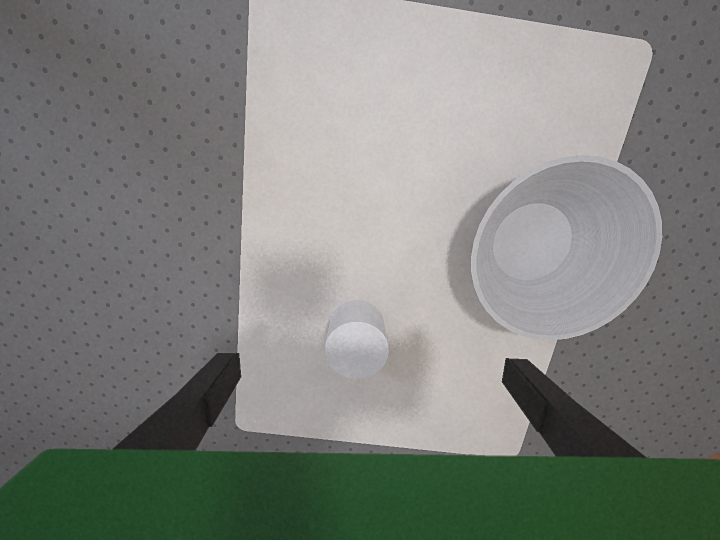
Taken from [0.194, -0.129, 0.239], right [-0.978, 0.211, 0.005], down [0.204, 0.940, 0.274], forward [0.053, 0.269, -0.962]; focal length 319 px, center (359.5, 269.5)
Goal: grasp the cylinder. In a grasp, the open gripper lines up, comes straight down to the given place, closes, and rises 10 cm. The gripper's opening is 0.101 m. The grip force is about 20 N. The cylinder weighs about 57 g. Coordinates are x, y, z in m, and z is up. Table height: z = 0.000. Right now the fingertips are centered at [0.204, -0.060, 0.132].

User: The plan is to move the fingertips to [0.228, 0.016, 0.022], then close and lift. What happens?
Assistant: The fingers miss it, and close on air.

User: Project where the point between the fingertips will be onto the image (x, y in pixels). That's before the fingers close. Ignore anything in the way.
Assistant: [355, 378]

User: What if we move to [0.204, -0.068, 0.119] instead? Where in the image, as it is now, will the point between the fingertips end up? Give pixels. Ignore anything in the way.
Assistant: [367, 334]

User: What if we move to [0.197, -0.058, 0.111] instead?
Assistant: [386, 343]

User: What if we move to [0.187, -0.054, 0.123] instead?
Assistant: [413, 360]

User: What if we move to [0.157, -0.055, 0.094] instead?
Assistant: [464, 315]

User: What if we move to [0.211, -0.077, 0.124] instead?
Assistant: [345, 324]

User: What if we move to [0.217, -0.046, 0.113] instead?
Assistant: [347, 377]

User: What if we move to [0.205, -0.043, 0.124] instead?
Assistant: [376, 393]
